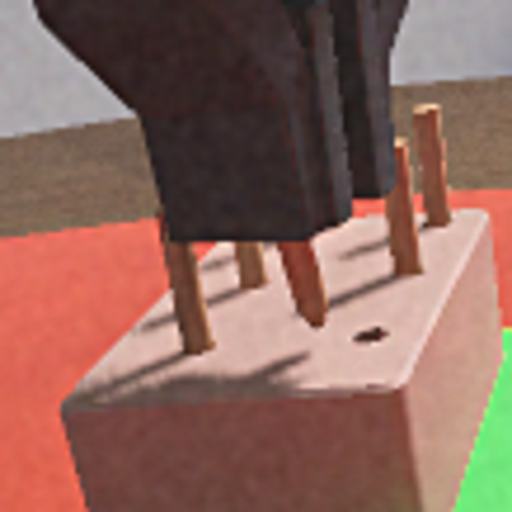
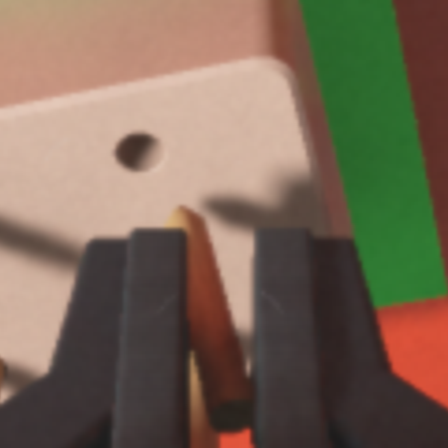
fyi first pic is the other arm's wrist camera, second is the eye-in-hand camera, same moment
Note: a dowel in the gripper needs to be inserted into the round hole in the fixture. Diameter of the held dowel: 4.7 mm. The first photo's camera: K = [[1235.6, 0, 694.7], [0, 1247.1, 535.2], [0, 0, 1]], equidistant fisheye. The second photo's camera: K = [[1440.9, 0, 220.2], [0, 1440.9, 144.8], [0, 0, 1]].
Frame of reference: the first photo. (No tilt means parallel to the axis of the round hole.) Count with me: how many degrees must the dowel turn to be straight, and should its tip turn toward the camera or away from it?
9 degrees, toward the camera.
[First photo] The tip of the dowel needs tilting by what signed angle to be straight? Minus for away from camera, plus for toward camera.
+9°
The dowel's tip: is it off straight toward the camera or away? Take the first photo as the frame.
Away, by 9°.
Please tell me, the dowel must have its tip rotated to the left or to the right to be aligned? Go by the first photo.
To the left.
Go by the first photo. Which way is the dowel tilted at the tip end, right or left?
Right
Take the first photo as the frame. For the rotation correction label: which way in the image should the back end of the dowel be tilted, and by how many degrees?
Right, 6°
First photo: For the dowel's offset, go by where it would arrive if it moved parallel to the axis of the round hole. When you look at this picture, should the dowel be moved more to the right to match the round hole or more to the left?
right
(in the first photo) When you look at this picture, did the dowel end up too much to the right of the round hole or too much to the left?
left
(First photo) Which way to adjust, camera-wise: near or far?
Far.
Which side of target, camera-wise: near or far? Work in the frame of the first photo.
Near.
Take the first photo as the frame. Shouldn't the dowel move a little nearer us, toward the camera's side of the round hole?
No
